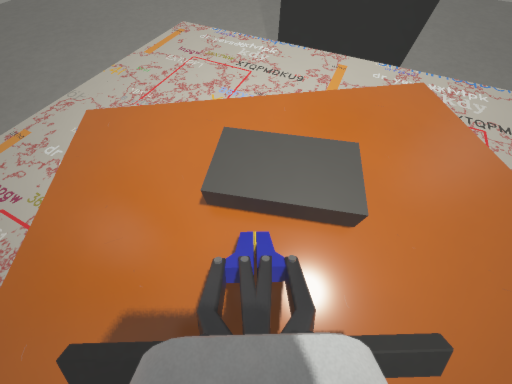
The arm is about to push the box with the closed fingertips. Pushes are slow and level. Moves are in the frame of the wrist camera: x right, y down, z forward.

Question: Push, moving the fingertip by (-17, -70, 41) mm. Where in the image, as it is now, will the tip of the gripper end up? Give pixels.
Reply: (237, 154)

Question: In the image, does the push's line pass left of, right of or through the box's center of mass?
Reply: Left of it

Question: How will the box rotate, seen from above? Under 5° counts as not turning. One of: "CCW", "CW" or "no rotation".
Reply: CW

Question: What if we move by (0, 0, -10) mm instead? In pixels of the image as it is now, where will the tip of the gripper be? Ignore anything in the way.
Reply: (254, 241)

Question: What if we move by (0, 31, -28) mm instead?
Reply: (254, 300)

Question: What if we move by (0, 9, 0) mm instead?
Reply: (254, 249)

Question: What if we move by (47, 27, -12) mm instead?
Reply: (323, 281)

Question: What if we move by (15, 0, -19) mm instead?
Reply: (277, 244)

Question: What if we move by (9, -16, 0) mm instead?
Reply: (267, 216)
